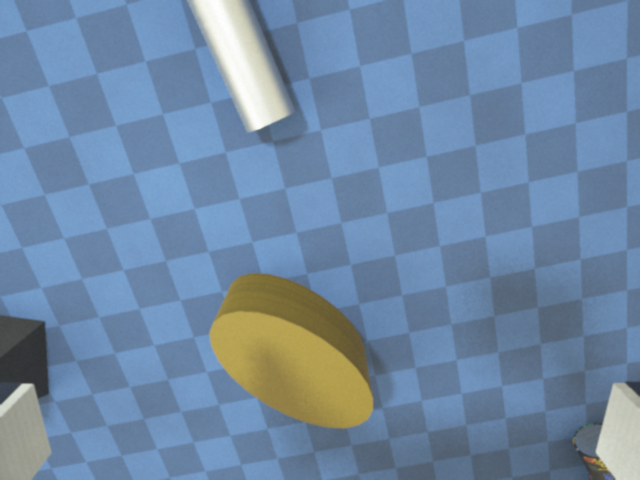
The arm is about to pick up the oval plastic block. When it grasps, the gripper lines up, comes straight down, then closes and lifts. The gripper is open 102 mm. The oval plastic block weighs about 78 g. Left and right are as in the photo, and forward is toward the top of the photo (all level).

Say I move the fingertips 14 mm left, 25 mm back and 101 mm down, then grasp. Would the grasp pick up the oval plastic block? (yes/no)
no

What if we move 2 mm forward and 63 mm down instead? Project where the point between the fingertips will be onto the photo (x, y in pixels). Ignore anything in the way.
[322, 272]

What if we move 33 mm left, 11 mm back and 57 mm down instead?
[219, 317]

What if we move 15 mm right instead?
[405, 418]

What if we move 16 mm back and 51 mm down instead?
[322, 341]

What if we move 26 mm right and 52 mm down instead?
[409, 292]

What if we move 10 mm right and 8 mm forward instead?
[377, 380]
